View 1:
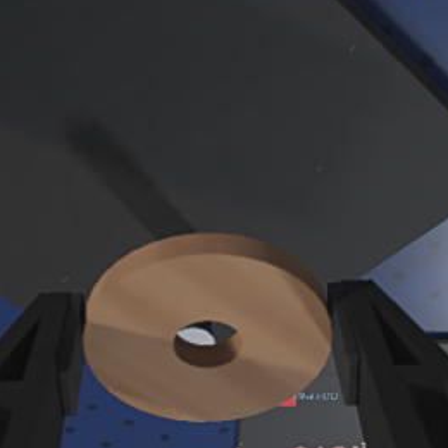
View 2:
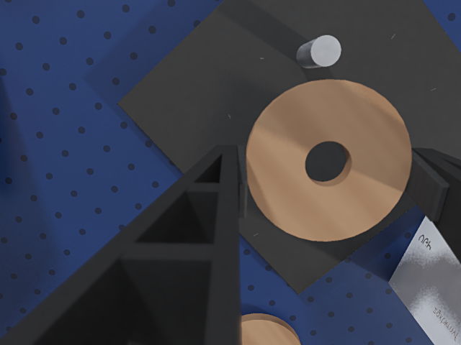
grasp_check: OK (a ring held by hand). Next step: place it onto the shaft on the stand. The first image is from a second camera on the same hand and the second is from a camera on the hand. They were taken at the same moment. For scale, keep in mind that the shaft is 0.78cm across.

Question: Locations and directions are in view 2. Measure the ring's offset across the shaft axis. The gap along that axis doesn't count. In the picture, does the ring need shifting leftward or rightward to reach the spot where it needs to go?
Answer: It needs shifting rightward.

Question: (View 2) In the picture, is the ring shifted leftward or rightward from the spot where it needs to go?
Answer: It's shifted leftward.

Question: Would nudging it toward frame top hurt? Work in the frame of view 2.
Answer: No

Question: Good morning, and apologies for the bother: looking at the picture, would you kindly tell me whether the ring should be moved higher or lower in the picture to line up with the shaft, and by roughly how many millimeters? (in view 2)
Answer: Higher, by 25 mm
